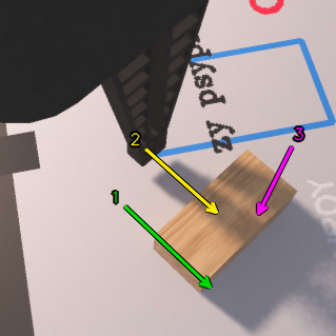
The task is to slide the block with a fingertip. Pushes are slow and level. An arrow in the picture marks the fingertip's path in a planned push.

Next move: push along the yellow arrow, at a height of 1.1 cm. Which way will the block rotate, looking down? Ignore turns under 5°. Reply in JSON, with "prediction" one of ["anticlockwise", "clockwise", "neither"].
{"prediction": "neither"}
